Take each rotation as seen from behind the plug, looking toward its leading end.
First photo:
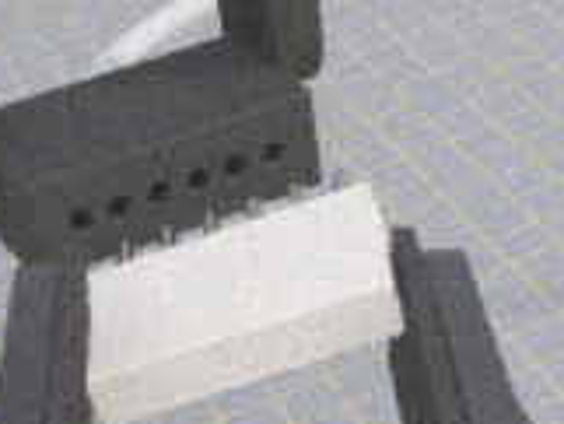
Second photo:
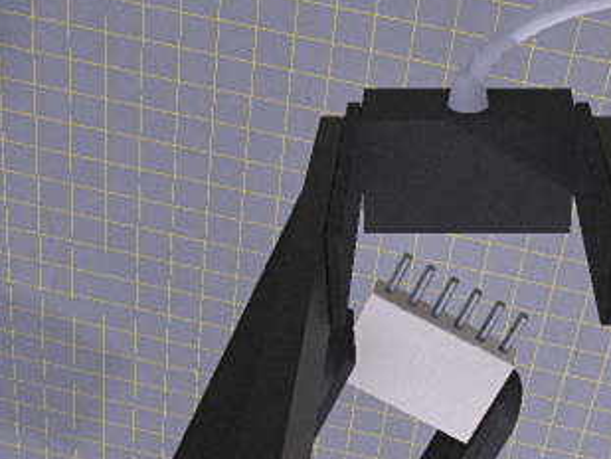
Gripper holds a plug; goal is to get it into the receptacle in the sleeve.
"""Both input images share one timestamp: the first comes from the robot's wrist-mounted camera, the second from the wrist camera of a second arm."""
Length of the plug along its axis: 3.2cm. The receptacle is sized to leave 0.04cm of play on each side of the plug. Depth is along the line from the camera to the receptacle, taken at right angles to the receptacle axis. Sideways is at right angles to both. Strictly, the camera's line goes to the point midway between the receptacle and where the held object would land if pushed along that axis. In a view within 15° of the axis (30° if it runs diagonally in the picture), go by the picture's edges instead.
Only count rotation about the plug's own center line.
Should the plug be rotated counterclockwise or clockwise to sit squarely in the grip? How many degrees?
clockwise, 18°
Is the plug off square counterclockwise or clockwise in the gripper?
counterclockwise
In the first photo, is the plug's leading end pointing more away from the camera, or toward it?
away
